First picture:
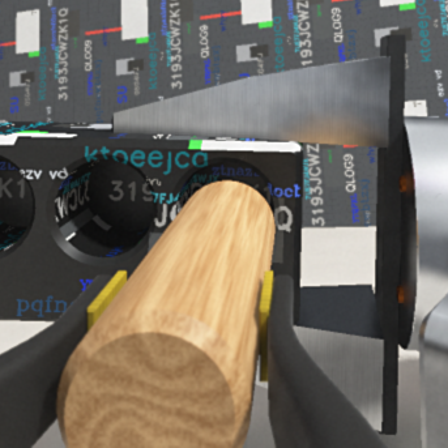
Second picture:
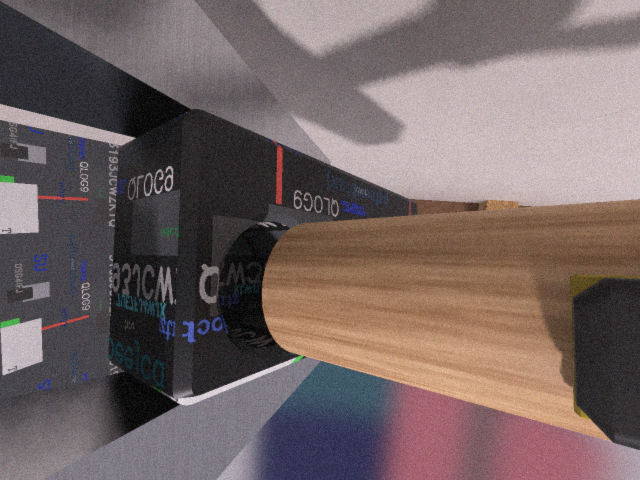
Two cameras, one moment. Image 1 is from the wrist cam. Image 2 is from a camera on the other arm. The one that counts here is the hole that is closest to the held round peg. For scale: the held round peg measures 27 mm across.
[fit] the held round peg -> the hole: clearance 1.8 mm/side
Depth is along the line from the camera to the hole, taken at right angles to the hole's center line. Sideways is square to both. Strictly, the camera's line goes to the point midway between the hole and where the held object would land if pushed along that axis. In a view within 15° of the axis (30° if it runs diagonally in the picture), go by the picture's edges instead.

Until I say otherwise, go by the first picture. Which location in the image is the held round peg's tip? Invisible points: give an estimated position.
(227,226)
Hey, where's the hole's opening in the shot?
(224,213)
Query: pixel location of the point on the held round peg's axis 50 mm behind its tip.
(188,321)
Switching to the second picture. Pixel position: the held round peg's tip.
(303,286)
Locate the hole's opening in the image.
(277,283)
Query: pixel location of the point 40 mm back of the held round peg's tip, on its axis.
(530,307)
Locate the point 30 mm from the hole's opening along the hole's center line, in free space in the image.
(395,295)
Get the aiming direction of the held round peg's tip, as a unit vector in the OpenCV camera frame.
[-0.80, 0.02, 0.61]
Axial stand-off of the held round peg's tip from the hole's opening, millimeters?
10.3 mm
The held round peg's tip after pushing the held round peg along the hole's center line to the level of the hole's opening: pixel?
(269,282)
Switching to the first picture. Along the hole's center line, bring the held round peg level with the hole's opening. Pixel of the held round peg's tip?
(232,214)
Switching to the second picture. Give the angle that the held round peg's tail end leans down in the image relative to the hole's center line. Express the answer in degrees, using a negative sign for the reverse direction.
0
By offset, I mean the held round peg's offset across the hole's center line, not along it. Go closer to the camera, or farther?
Farther.
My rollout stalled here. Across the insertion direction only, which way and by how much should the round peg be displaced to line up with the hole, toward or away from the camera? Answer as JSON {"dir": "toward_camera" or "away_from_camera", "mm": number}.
{"dir": "away_from_camera", "mm": 2.7}
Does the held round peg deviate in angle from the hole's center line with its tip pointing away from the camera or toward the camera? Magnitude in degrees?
0°
